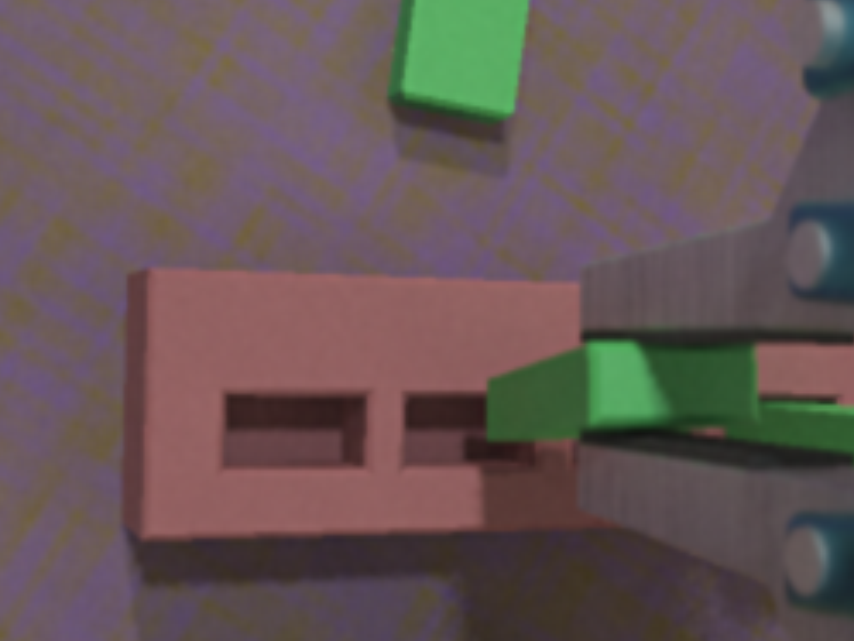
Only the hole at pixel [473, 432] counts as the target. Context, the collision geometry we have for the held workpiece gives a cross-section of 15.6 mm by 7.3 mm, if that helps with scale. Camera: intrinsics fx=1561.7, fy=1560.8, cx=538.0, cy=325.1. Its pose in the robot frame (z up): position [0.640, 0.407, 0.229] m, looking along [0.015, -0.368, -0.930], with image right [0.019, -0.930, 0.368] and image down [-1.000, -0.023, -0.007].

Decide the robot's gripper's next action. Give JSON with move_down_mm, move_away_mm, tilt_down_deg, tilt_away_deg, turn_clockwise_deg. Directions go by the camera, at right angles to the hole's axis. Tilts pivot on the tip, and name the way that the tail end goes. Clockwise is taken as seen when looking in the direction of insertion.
{"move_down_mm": 4.0, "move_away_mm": -6.8, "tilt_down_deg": 4, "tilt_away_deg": 10, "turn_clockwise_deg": 1}
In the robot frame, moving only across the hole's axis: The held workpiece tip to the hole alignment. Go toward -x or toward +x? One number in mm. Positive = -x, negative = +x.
3.1
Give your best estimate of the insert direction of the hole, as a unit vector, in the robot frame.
[0.00, 0.00, -1.00]
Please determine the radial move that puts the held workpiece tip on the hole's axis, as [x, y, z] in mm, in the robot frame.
[-3.1, 7.2, 0.0]
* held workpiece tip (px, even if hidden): (549, 409)
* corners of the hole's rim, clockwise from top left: (407, 396), (538, 397), (537, 467), (406, 468)
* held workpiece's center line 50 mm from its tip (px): (670, 384)
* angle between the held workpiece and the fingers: 11°
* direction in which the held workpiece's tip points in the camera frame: [-0.21, 0.10, 0.97]
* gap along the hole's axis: 6.8 mm
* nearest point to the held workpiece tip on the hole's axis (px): (492, 435)
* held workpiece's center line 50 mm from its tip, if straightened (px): (754, 433)
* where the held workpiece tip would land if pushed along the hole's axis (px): (528, 407)
